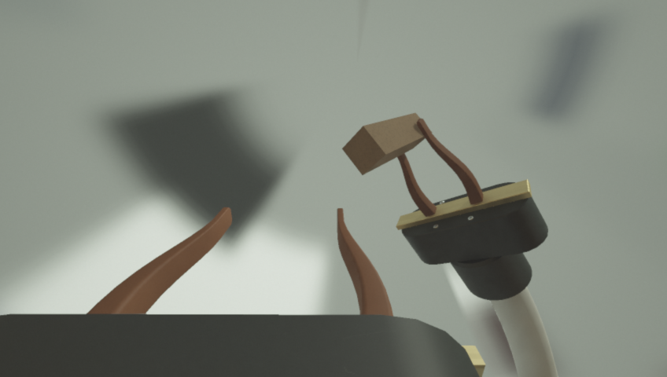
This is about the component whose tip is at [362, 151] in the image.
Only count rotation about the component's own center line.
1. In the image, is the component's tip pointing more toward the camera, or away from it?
toward
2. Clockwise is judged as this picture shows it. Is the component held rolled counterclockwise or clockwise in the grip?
counterclockwise
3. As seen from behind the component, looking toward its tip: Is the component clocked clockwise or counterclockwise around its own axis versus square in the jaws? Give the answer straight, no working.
clockwise
